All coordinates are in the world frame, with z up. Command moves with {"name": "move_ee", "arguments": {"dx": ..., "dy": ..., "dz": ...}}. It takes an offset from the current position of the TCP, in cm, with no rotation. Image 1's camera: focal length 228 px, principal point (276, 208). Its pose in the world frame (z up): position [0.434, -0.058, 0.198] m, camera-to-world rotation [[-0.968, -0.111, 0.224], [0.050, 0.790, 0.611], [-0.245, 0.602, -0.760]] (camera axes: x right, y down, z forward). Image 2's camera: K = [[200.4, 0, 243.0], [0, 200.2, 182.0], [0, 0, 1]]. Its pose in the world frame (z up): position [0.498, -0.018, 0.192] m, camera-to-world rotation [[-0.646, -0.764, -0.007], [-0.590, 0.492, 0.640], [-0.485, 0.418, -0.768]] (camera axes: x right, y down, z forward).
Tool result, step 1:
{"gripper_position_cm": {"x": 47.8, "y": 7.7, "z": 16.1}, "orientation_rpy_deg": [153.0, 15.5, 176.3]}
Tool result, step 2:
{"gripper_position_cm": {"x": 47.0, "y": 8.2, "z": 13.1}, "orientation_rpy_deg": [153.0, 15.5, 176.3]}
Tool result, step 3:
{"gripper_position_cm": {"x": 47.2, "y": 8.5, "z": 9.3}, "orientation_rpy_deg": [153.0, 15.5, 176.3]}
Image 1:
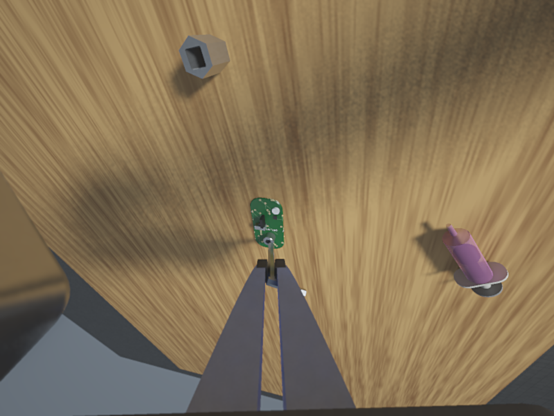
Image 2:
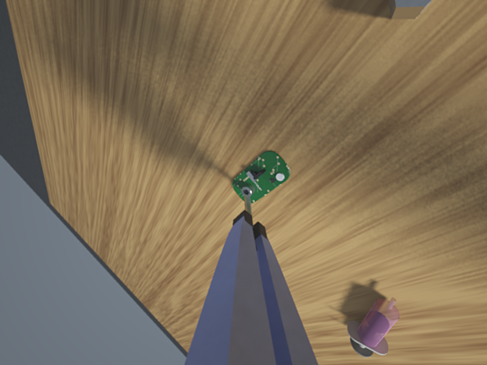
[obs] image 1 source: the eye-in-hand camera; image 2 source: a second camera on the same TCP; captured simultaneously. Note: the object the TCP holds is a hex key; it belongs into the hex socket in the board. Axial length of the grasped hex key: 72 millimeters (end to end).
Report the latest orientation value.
[153.0, 15.5, 176.3]
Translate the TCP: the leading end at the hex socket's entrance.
{"name": "move_ee", "arguments": {"dx": 0.4, "dy": 0.0, "dz": -0.4}}
